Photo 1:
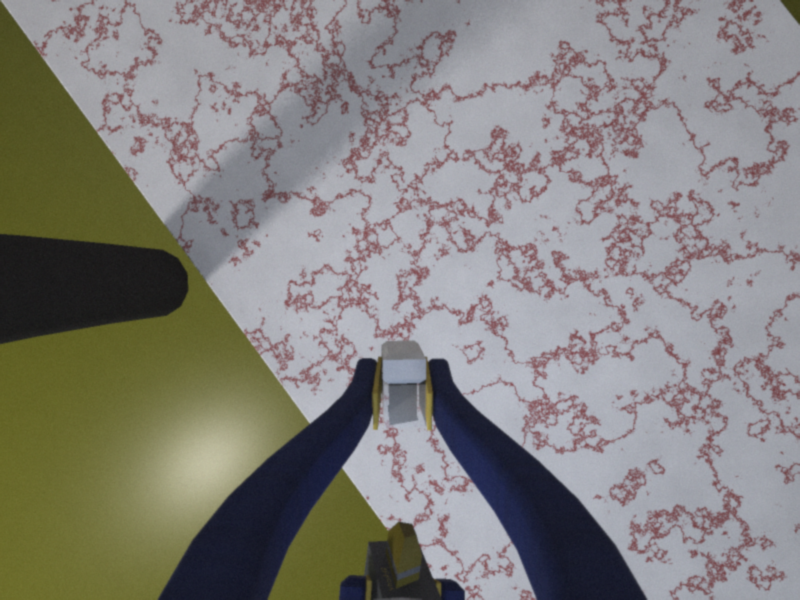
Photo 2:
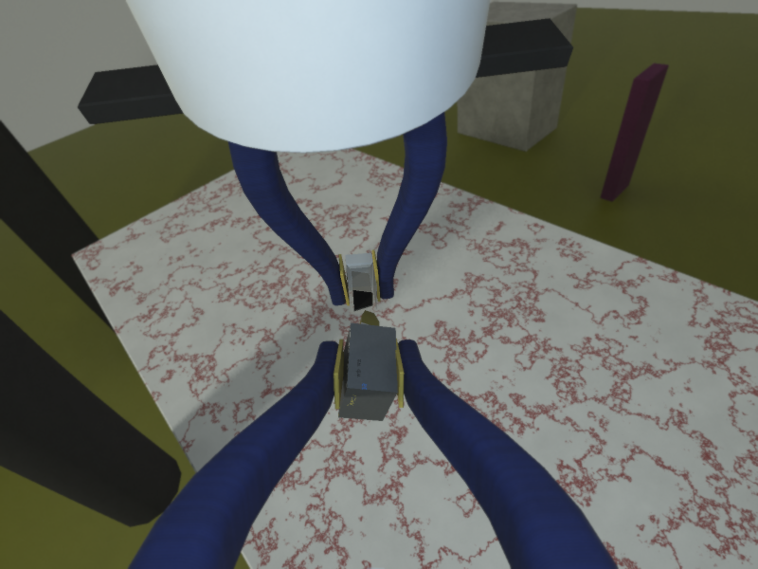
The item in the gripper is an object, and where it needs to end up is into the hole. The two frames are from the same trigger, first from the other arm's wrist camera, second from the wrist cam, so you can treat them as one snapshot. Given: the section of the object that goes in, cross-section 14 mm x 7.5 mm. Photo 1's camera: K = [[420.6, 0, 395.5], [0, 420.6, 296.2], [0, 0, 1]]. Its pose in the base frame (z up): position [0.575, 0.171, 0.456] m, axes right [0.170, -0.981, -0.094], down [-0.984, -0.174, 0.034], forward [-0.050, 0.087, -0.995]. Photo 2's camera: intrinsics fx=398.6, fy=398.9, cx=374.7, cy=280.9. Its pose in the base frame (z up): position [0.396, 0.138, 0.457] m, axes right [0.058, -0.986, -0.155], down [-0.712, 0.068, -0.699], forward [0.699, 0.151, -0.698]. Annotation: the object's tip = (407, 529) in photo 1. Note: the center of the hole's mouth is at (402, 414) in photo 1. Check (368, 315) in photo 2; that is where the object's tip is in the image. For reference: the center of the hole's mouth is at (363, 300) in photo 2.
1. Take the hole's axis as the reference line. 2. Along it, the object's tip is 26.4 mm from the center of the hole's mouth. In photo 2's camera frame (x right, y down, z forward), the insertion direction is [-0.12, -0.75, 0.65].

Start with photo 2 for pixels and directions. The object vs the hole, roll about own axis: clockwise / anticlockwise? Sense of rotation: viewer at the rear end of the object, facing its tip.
clockwise
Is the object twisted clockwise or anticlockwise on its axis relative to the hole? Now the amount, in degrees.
clockwise, 11°
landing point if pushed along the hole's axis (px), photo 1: (407, 445)
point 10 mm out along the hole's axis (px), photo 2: (365, 316)
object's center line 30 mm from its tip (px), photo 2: (366, 383)
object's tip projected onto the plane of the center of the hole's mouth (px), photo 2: (361, 269)
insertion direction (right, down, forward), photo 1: [-0.01, -0.99, -0.12]
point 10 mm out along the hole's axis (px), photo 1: (402, 442)
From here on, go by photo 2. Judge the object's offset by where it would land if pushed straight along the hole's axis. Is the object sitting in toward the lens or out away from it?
in
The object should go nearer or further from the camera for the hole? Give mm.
Further, 23 mm.
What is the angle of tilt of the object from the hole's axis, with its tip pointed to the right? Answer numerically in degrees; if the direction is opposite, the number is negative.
8
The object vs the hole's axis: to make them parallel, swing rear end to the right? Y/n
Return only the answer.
yes
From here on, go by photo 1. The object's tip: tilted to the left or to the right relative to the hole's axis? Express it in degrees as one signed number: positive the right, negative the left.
8
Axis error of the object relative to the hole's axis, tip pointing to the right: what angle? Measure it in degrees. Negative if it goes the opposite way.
8
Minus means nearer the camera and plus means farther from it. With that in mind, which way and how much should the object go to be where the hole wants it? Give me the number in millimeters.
+23 mm
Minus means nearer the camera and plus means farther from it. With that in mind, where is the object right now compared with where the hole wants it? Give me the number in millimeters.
-23 mm
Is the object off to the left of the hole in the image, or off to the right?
It's off to the right.
